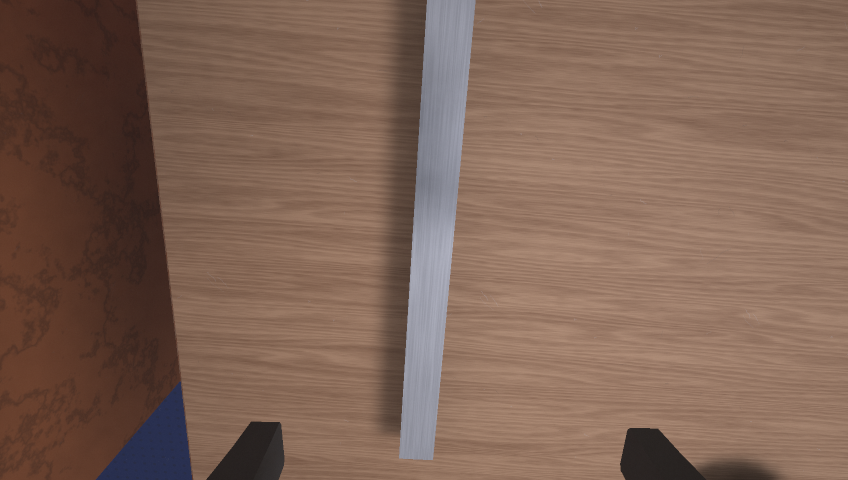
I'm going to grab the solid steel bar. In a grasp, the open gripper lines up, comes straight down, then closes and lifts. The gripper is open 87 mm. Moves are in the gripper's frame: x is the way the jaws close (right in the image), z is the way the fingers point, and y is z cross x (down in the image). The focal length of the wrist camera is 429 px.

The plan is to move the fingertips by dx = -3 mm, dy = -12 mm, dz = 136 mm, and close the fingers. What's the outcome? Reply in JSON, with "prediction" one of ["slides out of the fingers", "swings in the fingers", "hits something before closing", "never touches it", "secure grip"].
{"prediction": "secure grip"}

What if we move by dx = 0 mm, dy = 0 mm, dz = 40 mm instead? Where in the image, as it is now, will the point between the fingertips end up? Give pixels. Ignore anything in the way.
(445, 354)

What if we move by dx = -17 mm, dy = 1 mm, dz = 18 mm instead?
(393, 398)

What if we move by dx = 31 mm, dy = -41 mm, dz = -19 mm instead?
(638, 351)
